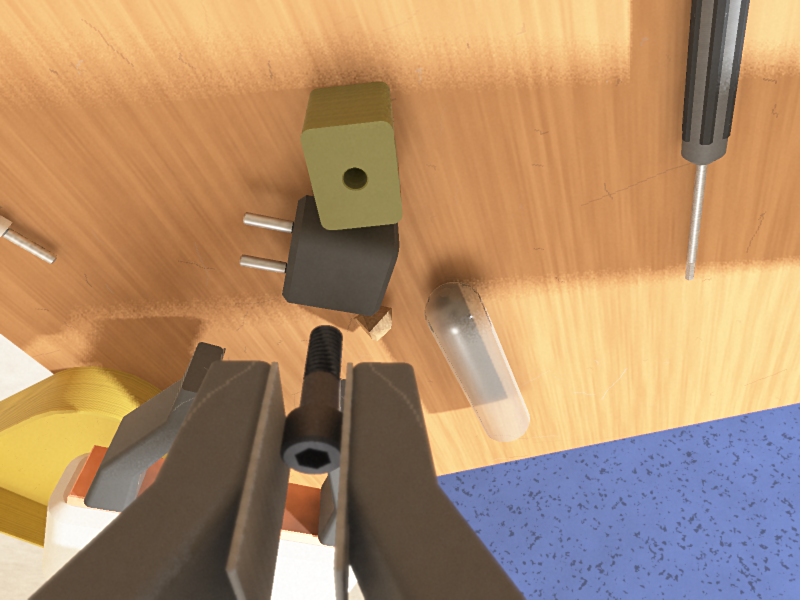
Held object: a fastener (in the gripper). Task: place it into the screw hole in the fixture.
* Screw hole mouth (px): (355, 179)
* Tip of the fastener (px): (326, 336)
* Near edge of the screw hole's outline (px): (355, 168)
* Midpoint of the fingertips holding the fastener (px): (317, 414)
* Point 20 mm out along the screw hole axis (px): (353, 218)
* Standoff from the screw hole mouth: 72.5 mm
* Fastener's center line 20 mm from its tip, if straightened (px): (318, 436)
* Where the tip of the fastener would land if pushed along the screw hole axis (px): (342, 142)

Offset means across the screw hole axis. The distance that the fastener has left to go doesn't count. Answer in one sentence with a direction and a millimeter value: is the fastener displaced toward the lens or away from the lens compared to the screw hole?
It is displaced 11.1 mm toward the lens.

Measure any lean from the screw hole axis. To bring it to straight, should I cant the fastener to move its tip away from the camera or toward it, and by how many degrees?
Tip toward the camera, 4°

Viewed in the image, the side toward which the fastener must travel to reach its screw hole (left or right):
Right

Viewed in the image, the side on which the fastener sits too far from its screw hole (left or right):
Left
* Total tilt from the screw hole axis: 4 deg
